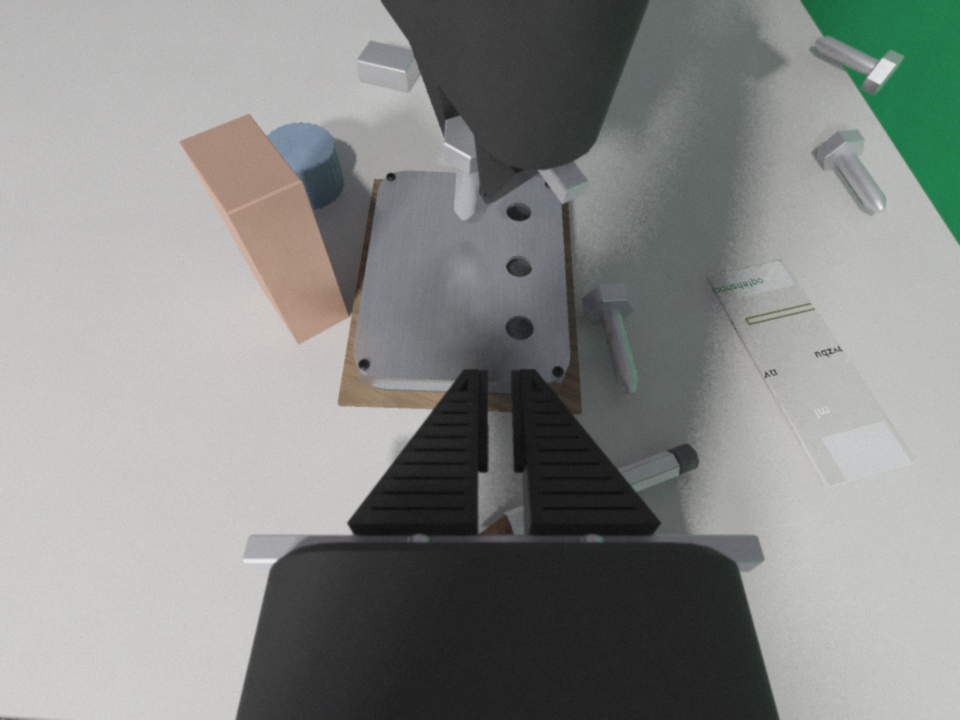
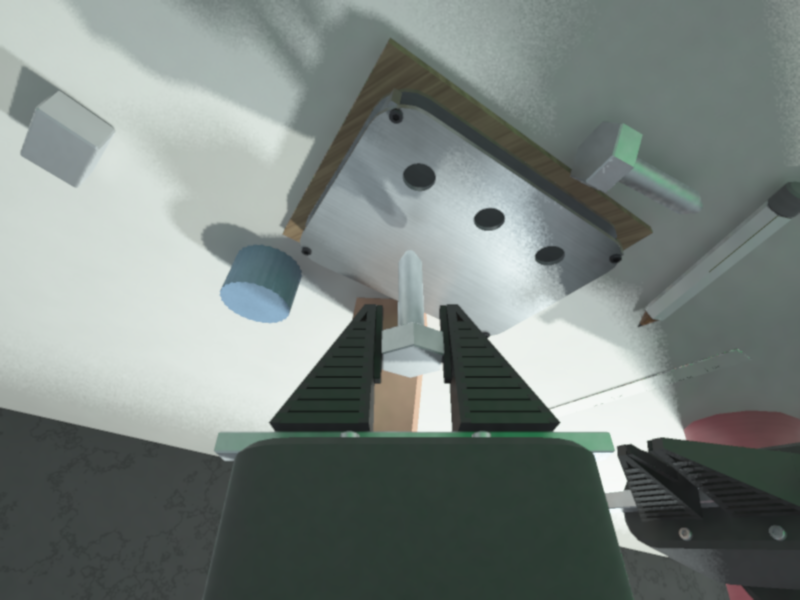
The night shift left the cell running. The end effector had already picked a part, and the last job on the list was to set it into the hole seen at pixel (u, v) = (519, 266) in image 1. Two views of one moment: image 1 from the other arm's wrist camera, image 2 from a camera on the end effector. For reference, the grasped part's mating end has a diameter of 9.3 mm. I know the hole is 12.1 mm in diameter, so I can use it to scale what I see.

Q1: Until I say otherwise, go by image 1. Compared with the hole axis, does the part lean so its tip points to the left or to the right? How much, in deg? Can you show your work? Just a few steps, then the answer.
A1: Tip at [463, 216]
30 mm back along its center line: [468, 170]
If it were straight, that would be at [464, 164]
The difference has a component of 4.9 px to the right
At about 2.49 px/mm, that's 4.9 / 2.49 = 2.0 mm
Its tail end leans asin(2.0 / 30) = 4° that way, so its tip points to the left
Final answer: left, 4°
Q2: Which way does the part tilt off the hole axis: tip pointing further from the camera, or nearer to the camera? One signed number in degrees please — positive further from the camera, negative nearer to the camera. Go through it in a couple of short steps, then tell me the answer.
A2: Tip at [463, 216]
30 mm back along its center line: [468, 170]
If it were straight, that would be at [464, 164]
The difference has a component of 5.2 px nearer to the camera
At about 1.78 px/mm, that's 5.2 / 1.78 = 2.9 mm
Its tail end leans asin(2.9 / 30) = 6° that way, so its tip points further from the camera
Final answer: 6
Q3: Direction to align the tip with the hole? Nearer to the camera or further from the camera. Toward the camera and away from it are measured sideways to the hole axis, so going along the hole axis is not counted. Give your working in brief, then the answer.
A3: Image 1: tip at [463, 216], hole at [519, 266]
Image 2: tip at [409, 253], hole at [489, 219]
Let g be the gap along the axis, d the offset away from image 1's camera, and s the offset to the right in image 1
s ≈ -26.5 mm
In image 1 it looks 18.4 mm out along the axis: 0.62 g + 0.78 d + 0.07 s = 18.4
In image 2 it looks 11.7 mm out along the axis: 0.67 g - 0.51 d - 0.53 s = 11.7
Solving: g = 10.1 mm, d = 17.9 mm
Final answer: nearer
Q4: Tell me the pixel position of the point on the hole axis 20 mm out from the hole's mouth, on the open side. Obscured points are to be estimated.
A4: [523, 236]
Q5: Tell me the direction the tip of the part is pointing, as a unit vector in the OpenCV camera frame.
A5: [-0.09, 0.37, 0.92]
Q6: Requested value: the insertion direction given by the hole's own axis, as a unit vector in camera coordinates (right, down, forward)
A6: [-0.04, 0.47, 0.88]
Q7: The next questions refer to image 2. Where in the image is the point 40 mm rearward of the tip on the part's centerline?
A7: [411, 339]
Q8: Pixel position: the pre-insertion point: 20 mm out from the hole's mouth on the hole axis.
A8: [489, 257]
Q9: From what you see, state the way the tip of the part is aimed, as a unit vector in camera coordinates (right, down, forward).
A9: [0.00, -0.80, 0.59]
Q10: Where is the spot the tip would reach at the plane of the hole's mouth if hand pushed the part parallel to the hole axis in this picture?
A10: [412, 235]
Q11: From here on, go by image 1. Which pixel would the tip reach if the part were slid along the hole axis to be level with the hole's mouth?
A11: [463, 231]
